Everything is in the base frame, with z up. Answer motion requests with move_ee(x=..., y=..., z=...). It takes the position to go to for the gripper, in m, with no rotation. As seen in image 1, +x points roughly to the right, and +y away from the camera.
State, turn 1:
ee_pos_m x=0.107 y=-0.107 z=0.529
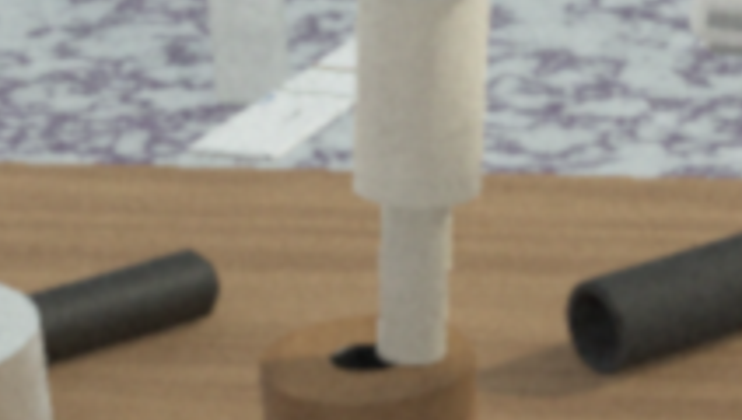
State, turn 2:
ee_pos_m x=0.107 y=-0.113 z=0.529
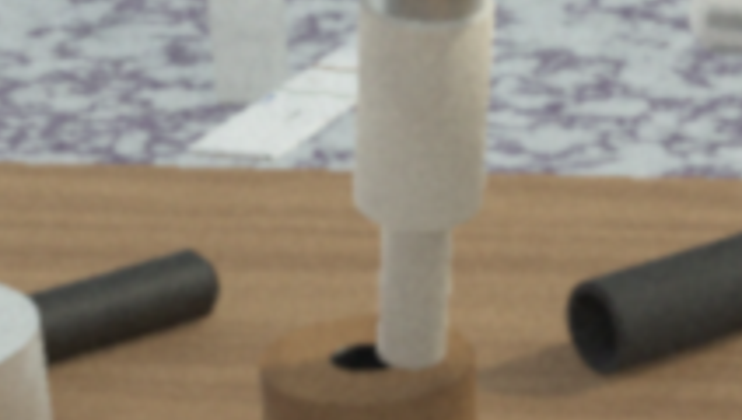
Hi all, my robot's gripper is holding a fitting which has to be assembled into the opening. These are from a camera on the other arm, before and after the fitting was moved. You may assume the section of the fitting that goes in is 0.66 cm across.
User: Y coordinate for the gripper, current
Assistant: -0.113 m
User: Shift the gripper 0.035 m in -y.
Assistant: move_ee(x=0.107, y=-0.148, z=0.529)
